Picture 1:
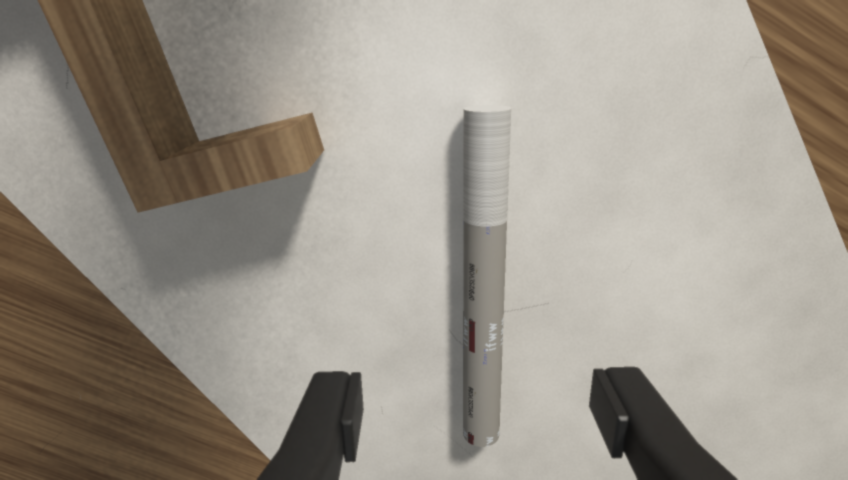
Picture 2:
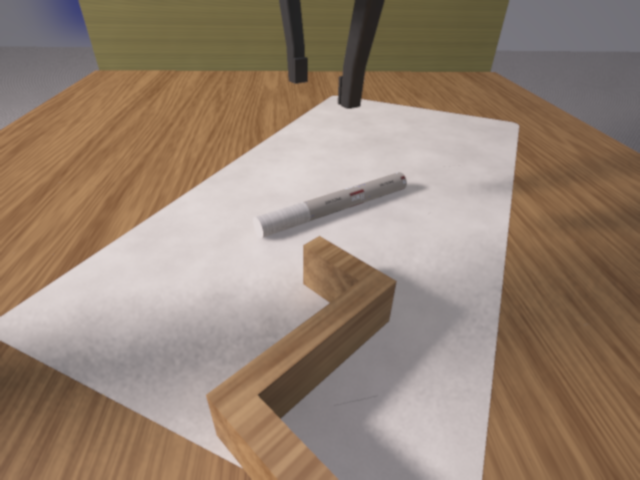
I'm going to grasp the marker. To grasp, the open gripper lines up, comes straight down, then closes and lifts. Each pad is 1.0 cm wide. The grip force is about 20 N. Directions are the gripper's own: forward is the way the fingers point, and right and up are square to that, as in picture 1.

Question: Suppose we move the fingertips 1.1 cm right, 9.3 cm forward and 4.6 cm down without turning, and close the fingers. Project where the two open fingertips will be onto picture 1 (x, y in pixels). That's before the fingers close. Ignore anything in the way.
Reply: (420, 337) and (538, 335)

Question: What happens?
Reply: It's held firmly, and lifts cleanly.

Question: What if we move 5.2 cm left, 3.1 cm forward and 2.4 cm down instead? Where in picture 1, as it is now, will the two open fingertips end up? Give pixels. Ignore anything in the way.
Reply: (194, 393) and (365, 391)

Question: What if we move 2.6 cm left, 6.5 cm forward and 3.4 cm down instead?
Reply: (313, 351) and (450, 349)

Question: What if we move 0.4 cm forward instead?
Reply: (364, 379) and (585, 376)

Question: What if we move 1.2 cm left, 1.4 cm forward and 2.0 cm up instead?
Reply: (310, 275) and (526, 271)

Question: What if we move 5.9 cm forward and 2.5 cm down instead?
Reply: (386, 338) and (530, 336)
